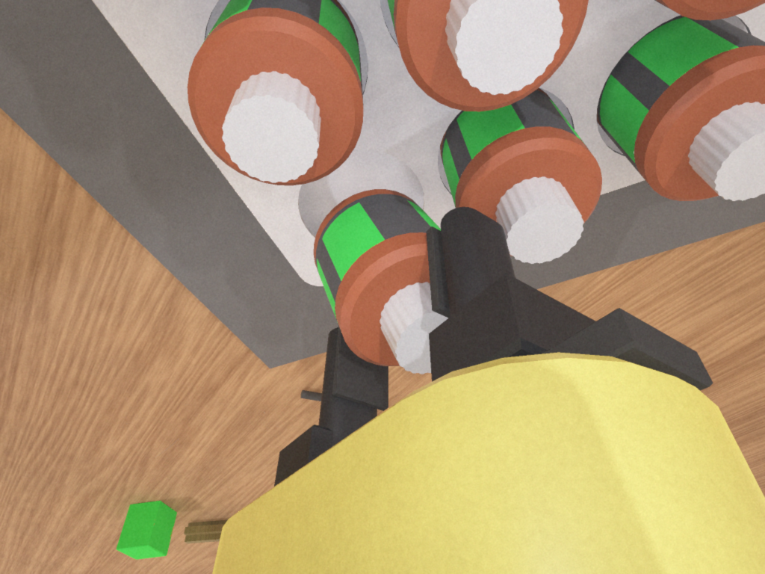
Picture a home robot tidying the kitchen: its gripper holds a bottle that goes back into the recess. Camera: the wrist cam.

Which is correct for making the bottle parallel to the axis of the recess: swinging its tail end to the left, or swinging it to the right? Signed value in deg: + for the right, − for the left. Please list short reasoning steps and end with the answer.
Leading end at (371, 243)
30 mm back along its center line: (402, 293)
If it were straight, that would be at (375, 312)
The difference has a component of 27.4 px to the right
At about 3.57 px/mm, that's 27.4 / 3.57 = 7.7 mm
Its tail end leans asin(7.7 / 30) = 15° that way, so its leading end points to the left
Answer: -15

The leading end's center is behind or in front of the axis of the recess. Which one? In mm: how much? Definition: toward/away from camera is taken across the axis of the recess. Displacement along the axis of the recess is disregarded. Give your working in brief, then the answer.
Leading end at (371, 243), recess at (361, 206)
Gap along the axis ≈ 14.5 mm
Pushed straight in, it lands at (369, 217)
Its miss has a component of 10.5 px away from the viewer
Scale that way ≈ 2.36 px/mm
Offset = 10.5 / 2.36 = 4.4 mm
Answer: 4.4 mm behind

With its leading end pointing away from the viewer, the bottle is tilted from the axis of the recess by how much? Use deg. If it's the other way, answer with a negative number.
11

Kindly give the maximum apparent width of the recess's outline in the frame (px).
126

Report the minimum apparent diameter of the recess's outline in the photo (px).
104

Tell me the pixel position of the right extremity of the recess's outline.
(424, 203)

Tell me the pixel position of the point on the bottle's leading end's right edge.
(421, 234)

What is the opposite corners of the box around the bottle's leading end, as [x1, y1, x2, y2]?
[318, 192, 421, 288]

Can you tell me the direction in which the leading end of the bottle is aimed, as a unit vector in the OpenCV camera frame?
[-0.31, -0.53, 0.79]
